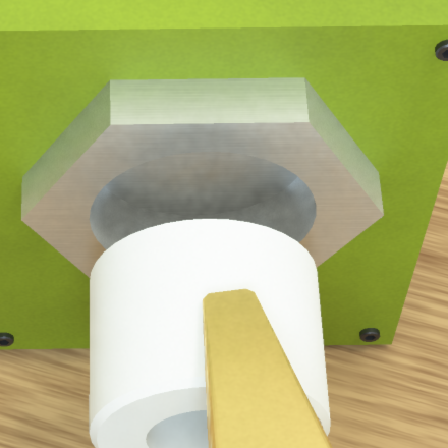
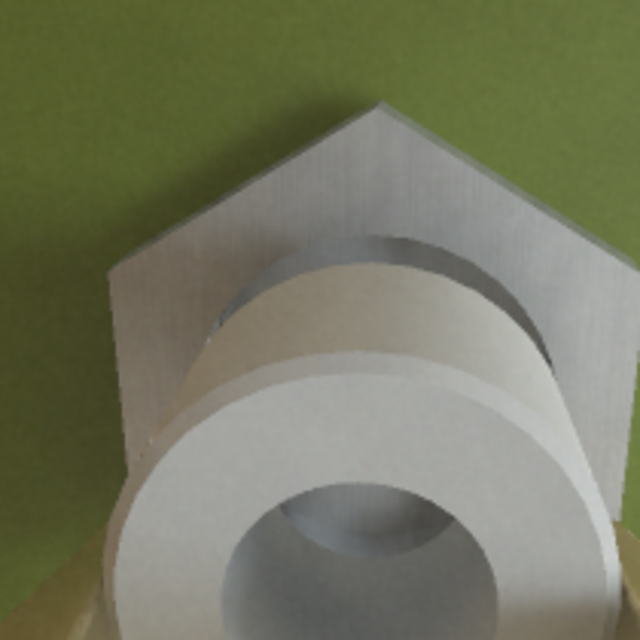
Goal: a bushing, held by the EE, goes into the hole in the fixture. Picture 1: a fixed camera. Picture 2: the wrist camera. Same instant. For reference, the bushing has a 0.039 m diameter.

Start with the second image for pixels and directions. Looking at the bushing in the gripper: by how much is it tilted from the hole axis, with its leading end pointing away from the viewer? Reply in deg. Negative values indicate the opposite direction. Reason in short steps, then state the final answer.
Leading end at (370, 463)
20 mm back along its center line: (363, 553)
If it were straight, that would be at (362, 554)
The difference has a component of 0.8 px toward the viewer
At about 10.85 px/mm, that's 0.8 / 10.85 = 0.1 mm
Its back end leans asin(0.1 / 20) = 0° that way
So: 0

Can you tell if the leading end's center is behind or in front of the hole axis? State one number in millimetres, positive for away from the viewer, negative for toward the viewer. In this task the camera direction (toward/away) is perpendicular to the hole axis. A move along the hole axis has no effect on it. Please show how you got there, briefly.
The second image: leading end at (370, 463), hole at (374, 422)
The first image: leading end at (202, 281), hole at (202, 217)
Let g be the gap along the axis, d the offset away from the second image's camera, and s the offset to the right in the second image
s ≈ 0.0 mm
In the second image it looks 4.0 mm out along the axis: 0.34 g + 0.94 d = 4.0
In the first image it looks 11.0 mm out along the axis: 0.84 g + 0.08 d - 0.54 s = 11.0
Solving: g = 13.1 mm, d = -0.5 mm
So: -0.5
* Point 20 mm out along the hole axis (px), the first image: (207, 316)
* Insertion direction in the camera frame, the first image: [-0.01, -0.85, 0.52]
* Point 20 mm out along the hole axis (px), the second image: (367, 495)
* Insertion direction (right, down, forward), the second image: [0.04, -0.45, 0.89]
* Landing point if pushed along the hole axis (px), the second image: (374, 418)
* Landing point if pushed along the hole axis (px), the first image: (199, 217)

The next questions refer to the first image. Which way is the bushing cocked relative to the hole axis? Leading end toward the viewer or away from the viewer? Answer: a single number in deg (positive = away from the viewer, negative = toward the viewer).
0

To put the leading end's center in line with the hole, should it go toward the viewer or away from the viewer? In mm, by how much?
0.1 mm away
